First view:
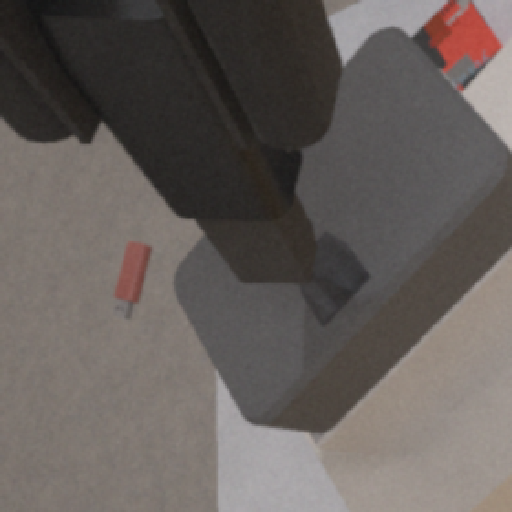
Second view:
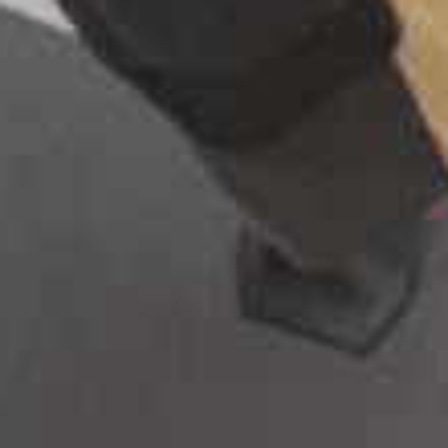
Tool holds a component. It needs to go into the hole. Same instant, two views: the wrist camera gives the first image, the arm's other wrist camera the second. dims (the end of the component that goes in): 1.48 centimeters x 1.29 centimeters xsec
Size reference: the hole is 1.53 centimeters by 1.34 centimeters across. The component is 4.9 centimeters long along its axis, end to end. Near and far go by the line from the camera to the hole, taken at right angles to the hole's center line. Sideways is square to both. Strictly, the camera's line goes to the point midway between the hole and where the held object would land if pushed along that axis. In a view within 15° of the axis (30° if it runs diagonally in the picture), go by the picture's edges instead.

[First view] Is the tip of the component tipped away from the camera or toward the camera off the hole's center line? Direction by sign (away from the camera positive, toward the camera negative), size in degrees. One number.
13
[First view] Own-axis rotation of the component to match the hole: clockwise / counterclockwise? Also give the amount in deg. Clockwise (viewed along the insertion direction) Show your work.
Across its tip, its midline runs from [249, 253] to [316, 254]
Matched to the hole, that would run from [251, 268] to [313, 239]
So it's rolled about 35° clockwise
=> Counterclockwise, 35°
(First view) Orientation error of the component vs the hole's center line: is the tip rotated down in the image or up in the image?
Down
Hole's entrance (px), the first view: [327, 275]
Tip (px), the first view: [283, 253]
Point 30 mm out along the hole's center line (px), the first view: [193, 212]
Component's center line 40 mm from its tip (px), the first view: [161, 52]
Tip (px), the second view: [346, 198]
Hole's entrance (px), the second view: [330, 262]
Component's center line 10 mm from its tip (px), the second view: [295, 114]
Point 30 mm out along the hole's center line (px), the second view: [378, 64]
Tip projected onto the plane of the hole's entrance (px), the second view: [330, 265]
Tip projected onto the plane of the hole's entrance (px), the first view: [327, 274]
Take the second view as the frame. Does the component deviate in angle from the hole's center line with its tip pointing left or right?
Right
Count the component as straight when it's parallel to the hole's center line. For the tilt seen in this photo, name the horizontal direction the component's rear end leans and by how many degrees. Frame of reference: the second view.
Left, 29°
